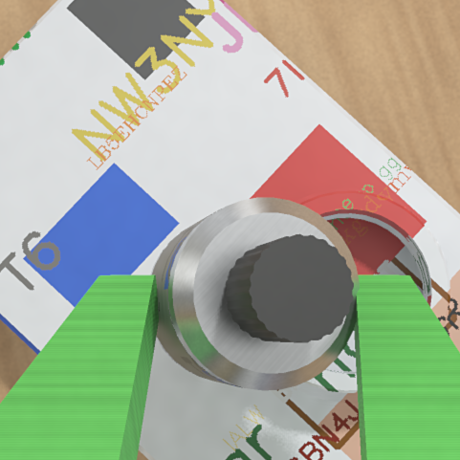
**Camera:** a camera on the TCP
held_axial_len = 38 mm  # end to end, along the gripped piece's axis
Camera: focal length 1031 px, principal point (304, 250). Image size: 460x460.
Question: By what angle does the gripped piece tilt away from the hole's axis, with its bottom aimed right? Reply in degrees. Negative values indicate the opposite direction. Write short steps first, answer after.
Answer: Bottom at (225, 299)
30 mm back along its center line: (281, 291)
If it were straight, that would be at (204, 289)
The difference has a component of 76.5 px right
At about 9.16 px/mm, that's 76.5 / 9.16 = 8.4 mm
Its upper end leans asin(8.4 / 30) = 16° that way, so its bottom points left
=> -16
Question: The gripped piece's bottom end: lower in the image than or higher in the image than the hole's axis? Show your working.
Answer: Bottom at (225, 299), hole at (349, 291)
Gap along the axis ≈ 9.1 mm
Pushed straight in, it lands at (230, 301)
Its miss has a component of 10.8 px toward the bottom of the picture
Scale that way ≈ 6.83 px/mm
Offset = 10.8 / 6.83 = 1.6 mm
=> lower
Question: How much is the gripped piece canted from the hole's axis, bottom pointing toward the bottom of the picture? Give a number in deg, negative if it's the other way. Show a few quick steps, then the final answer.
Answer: Bottom at (225, 299)
30 mm back along its center line: (281, 291)
If it were straight, that would be at (204, 289)
The difference has a component of 1.2 px toward the bottom of the picture
At about 9.16 px/mm, that's 1.2 / 9.16 = 0.1 mm
Its upper end leans asin(0.1 / 30) = 0° that way
=> 0
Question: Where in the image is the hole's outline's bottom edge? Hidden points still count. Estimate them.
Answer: (349, 373)
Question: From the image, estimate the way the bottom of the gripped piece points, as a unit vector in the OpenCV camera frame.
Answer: [-0.28, 0.08, 0.96]
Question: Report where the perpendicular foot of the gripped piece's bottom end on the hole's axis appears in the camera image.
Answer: (352, 288)
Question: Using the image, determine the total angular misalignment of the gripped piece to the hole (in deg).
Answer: 16 degrees
